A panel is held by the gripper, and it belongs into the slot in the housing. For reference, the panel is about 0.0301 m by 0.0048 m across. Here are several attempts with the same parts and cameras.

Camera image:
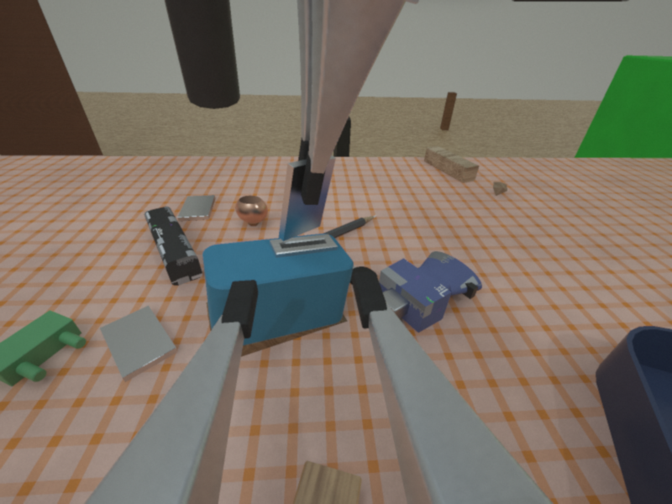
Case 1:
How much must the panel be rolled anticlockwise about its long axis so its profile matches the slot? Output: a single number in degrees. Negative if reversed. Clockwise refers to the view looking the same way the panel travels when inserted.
-21

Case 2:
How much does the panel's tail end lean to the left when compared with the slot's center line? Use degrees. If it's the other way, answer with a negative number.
-4

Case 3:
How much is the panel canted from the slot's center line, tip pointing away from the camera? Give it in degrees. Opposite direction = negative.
8

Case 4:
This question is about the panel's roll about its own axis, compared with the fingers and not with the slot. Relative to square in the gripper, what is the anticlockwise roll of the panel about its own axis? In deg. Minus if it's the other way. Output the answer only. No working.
30
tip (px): (300, 231)
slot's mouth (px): (304, 242)
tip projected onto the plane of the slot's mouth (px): (299, 243)
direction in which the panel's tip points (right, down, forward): [-0.21, 0.73, 0.65]

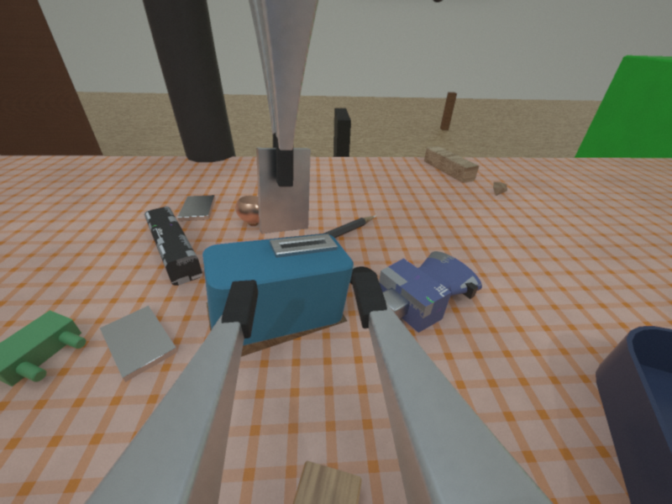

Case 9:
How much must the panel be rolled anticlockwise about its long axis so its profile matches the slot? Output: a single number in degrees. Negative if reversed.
-2

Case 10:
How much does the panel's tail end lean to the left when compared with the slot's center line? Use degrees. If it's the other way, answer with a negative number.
4

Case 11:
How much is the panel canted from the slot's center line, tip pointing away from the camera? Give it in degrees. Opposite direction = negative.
-9

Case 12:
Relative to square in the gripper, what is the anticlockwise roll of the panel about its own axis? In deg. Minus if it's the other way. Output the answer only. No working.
10
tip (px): (284, 230)
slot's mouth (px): (304, 242)
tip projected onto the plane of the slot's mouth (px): (283, 242)
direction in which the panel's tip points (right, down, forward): [-0.06, 0.91, 0.42]

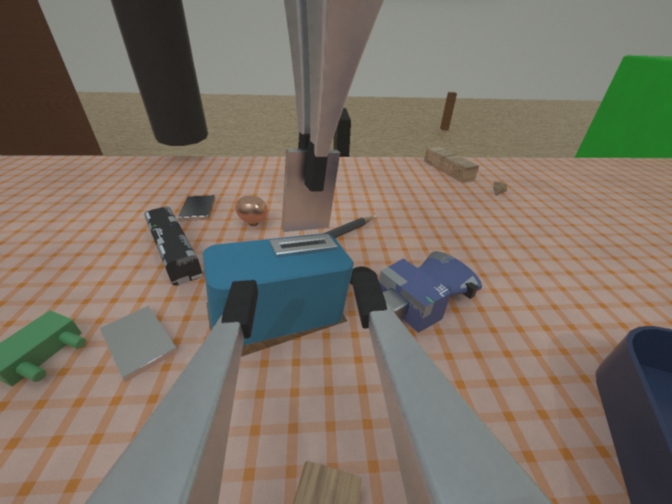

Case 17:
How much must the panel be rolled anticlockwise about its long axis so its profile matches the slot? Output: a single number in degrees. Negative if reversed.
0

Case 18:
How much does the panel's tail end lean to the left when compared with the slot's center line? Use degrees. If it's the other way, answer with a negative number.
0

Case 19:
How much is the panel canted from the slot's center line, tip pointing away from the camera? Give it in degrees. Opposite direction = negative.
0

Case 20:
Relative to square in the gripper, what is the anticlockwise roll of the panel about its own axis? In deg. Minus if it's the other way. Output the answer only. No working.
0
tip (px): (305, 228)
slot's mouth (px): (304, 242)
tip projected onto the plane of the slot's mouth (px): (304, 242)
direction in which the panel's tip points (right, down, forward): [-0.14, 0.83, 0.54]

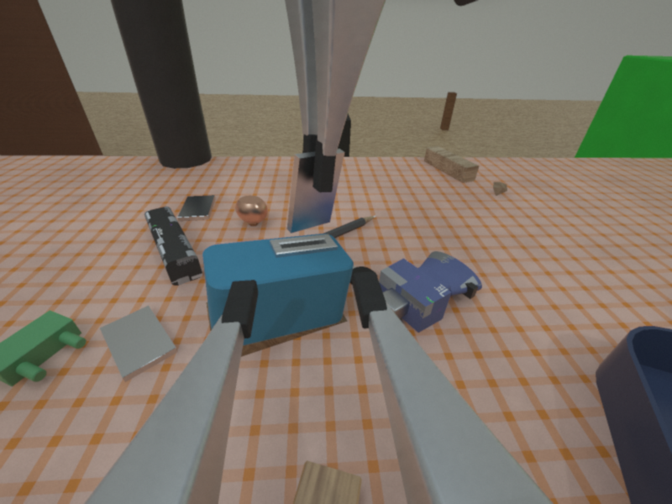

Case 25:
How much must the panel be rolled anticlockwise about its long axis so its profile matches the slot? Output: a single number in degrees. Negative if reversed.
-14

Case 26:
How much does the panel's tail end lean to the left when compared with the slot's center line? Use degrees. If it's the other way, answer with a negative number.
-2

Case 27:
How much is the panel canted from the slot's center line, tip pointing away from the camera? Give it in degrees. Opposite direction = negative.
6

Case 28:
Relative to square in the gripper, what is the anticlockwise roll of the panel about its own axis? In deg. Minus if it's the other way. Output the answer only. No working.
14
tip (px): (309, 225)
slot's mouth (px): (304, 242)
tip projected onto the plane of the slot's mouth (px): (307, 240)
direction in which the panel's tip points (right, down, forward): [-0.18, 0.75, 0.63]

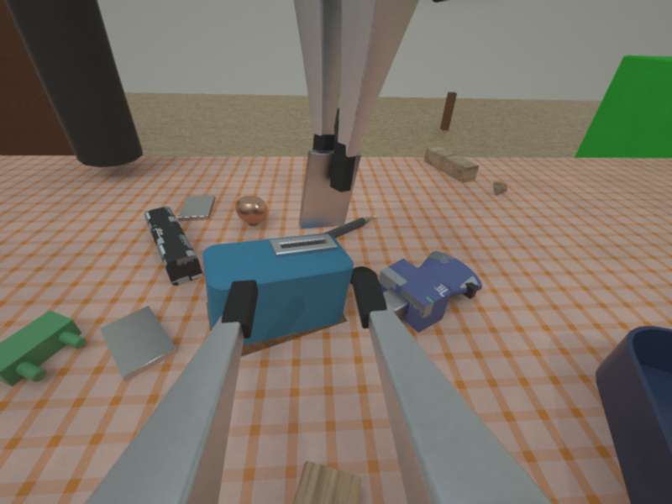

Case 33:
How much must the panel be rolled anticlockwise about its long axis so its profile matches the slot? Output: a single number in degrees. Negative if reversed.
1

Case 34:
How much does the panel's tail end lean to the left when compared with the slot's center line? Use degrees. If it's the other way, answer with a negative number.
-2

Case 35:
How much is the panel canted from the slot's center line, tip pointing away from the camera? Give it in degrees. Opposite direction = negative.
5

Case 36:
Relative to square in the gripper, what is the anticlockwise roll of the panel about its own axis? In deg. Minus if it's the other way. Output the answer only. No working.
-18
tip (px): (321, 225)
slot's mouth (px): (304, 242)
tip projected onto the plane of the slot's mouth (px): (319, 240)
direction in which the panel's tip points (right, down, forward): [-0.18, 0.77, 0.61]

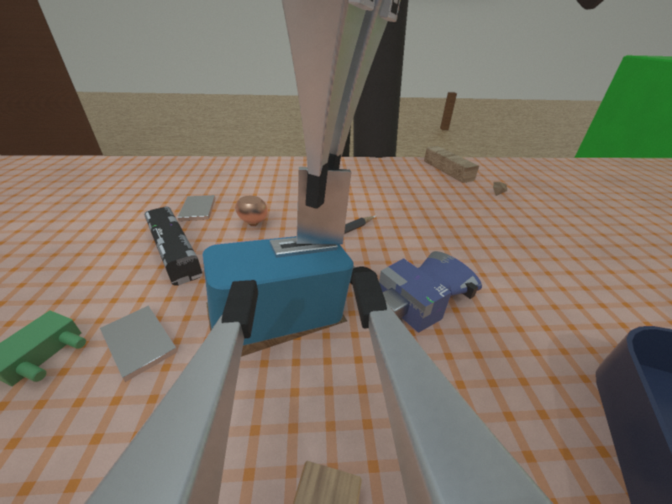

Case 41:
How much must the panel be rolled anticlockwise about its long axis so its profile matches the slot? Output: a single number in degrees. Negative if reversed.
17

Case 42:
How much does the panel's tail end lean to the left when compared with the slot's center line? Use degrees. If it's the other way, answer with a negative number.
3

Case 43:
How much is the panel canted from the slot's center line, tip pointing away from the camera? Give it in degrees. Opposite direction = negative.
-1

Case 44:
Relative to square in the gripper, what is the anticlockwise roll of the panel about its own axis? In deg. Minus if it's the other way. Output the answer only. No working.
30
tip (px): (319, 242)
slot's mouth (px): (304, 242)
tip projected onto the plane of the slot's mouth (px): (319, 243)
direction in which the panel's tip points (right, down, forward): [-0.09, 0.84, 0.53]
